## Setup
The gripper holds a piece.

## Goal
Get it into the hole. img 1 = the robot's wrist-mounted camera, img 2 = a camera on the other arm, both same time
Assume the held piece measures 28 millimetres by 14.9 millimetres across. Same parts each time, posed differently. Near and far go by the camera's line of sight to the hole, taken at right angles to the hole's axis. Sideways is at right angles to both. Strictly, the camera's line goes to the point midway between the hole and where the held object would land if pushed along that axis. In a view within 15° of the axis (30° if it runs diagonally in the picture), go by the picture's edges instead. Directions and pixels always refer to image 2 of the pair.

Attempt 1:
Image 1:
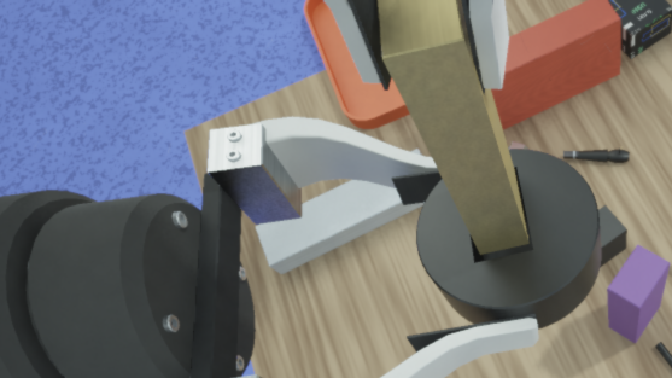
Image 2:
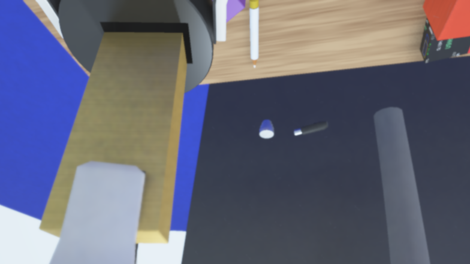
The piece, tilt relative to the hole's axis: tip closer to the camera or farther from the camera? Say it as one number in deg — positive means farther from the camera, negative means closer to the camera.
0

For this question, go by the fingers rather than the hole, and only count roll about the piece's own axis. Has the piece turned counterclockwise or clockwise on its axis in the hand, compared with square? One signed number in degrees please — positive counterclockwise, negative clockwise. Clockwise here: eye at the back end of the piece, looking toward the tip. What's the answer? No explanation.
15

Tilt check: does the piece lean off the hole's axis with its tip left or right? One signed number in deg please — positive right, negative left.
0

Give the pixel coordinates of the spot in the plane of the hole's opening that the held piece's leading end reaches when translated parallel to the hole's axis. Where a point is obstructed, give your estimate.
(149, 46)

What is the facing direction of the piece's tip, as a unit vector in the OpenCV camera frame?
[0.01, -0.88, 0.47]

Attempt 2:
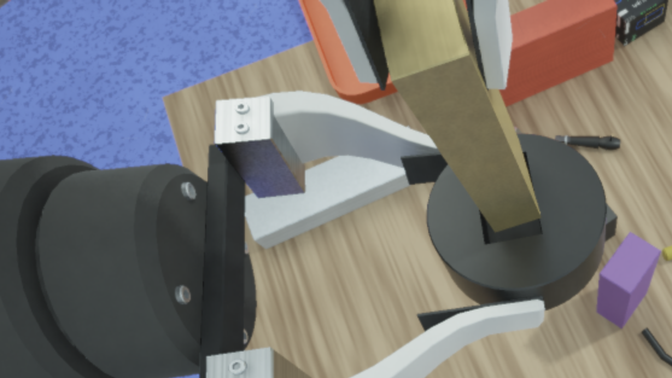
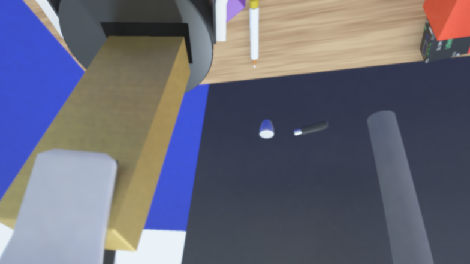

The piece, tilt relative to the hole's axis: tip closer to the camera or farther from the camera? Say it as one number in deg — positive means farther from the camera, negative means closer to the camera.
4

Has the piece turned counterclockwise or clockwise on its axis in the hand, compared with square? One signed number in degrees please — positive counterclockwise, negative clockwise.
19

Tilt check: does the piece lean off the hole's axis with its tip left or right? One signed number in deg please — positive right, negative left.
8

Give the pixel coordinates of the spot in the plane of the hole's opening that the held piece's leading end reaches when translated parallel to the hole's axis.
(153, 47)

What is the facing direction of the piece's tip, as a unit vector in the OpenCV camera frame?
[0.12, -0.81, 0.57]
